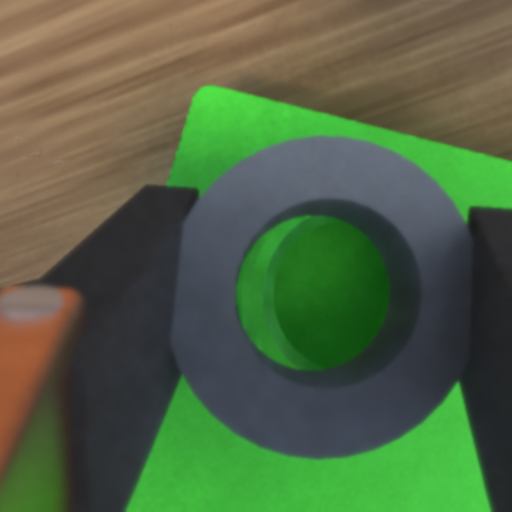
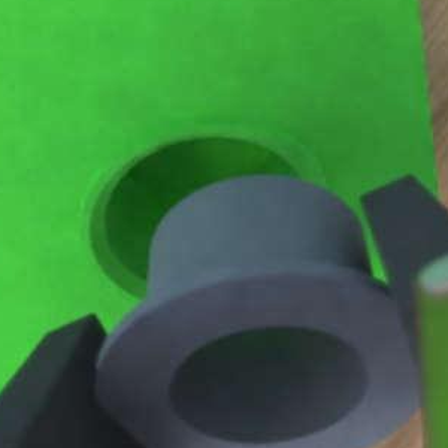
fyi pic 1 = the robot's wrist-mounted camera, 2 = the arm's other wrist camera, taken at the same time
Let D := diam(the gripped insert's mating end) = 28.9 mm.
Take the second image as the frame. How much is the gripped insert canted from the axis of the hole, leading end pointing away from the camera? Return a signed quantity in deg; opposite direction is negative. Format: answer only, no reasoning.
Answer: -2

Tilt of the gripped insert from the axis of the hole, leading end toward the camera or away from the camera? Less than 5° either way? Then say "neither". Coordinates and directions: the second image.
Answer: neither

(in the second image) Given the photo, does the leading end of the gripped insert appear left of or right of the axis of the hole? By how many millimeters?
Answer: Right, 5.8 mm

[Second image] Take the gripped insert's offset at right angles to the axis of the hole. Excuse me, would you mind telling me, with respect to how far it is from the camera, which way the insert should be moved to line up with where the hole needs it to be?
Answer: Farther from the camera

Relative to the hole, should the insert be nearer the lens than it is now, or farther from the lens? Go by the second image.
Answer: Farther
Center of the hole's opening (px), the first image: (353, 293)
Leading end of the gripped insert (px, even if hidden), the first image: (314, 291)
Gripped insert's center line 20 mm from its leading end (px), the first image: (329, 291)
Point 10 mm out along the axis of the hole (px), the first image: (355, 293)
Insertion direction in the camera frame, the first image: [-0.09, 0.18, 0.98]
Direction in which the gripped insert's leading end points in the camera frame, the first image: [-0.20, 0.17, 0.96]
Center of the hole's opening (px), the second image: (211, 229)
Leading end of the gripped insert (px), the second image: (259, 256)
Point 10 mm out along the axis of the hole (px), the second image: (219, 278)
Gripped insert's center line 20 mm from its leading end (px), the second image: (269, 379)
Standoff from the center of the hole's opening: 9.4 mm
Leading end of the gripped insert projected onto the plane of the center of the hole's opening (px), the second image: (249, 212)
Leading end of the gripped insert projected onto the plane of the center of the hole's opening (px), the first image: (315, 291)
